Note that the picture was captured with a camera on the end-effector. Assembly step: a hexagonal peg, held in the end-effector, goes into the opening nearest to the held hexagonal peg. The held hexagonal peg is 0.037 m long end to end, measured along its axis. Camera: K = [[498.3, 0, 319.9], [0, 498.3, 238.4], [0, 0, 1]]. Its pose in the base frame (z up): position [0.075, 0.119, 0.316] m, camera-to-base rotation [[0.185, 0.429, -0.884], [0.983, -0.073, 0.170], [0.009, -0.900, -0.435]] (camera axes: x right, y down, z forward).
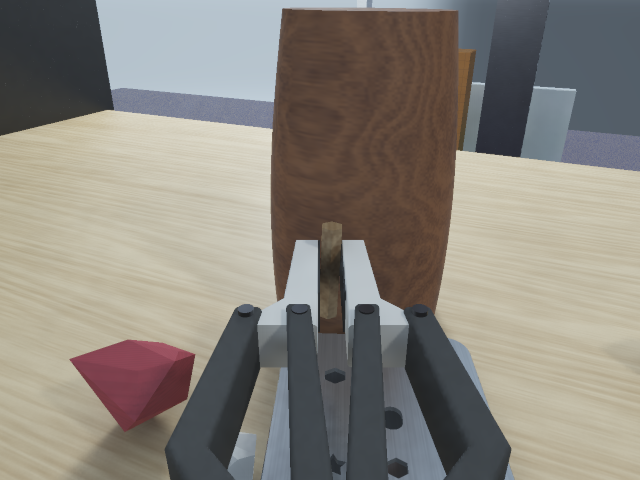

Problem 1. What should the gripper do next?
Roll the hexagonal peg 2.5 deg clockwise, as seen from its top. Shift the hexagonal peg 4 mm right and 7 mm towards the camera. Then slide it straight in.
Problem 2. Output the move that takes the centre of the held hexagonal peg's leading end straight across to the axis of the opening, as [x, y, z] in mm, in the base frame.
[7.3, 2.0, 0.0]
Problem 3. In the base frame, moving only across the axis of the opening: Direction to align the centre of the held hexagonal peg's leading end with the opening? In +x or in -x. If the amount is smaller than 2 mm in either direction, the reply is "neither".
+x
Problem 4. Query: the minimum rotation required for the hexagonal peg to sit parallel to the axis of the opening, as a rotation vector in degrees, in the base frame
[2, 0, 0]
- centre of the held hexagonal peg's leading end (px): (327, 313)
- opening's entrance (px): (335, 375)
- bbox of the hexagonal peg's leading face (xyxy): [318, 307, 336, 318]
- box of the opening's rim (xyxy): [324, 368, 345, 383]
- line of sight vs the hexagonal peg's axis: 56.2 deg
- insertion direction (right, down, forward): [-0.01, 0.90, 0.44]
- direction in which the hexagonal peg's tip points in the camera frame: [-0.04, 0.90, 0.43]
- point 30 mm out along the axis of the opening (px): (336, 312)
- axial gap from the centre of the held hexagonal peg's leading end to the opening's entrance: 25 mm
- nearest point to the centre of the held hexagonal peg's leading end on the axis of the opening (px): (336, 323)
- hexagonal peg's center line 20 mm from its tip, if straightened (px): (328, 268)
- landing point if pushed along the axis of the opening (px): (326, 364)
